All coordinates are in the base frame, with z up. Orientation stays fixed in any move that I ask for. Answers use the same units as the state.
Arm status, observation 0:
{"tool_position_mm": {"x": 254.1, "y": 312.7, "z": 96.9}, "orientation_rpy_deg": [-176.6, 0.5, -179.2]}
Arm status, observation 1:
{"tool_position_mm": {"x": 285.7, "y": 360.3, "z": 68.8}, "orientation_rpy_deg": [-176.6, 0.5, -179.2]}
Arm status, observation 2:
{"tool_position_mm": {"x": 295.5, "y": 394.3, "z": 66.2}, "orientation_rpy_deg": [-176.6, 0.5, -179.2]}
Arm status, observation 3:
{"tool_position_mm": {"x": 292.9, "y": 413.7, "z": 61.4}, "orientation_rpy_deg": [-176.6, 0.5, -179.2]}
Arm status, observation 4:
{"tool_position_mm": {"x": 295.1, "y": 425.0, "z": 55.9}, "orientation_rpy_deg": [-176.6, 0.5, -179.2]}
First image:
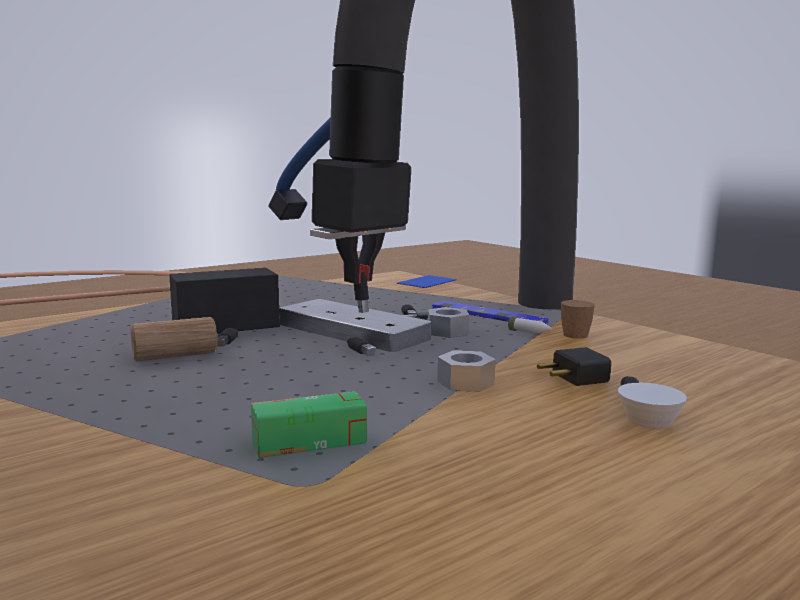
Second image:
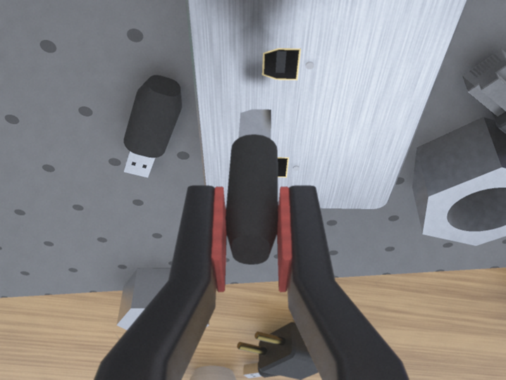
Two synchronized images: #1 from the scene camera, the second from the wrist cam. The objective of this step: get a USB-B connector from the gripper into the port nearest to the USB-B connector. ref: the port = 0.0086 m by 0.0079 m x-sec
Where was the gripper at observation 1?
{"x": 285.7, "y": 360.3, "z": 68.8}
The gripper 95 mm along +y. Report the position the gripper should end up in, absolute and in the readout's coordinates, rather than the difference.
{"x": 295.1, "y": 520.0, "z": 55.9}
